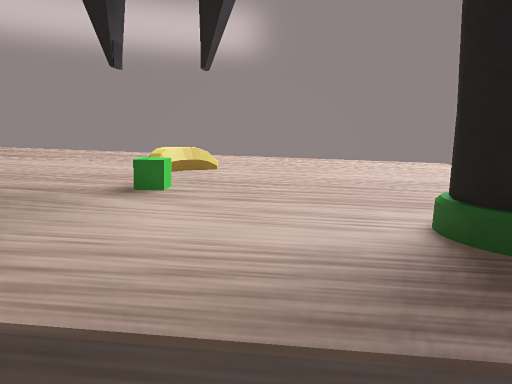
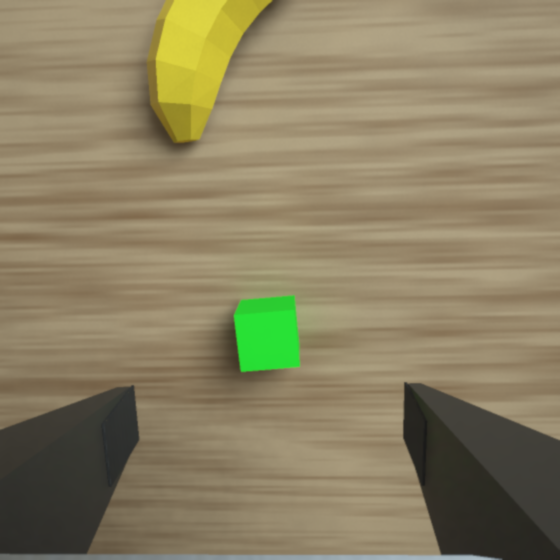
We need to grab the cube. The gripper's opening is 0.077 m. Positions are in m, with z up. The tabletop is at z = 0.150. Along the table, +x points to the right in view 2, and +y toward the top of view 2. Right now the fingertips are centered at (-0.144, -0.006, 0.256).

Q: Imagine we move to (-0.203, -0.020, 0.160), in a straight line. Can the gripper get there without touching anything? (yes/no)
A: no

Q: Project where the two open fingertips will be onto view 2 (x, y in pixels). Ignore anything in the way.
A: (84, 343) and (239, 341)

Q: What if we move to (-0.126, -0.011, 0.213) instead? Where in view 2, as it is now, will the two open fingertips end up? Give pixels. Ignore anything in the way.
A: (222, 370) and (427, 368)

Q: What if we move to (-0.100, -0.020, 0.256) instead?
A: (288, 459) and (555, 457)

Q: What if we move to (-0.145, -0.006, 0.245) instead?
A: (144, 394) and (390, 391)
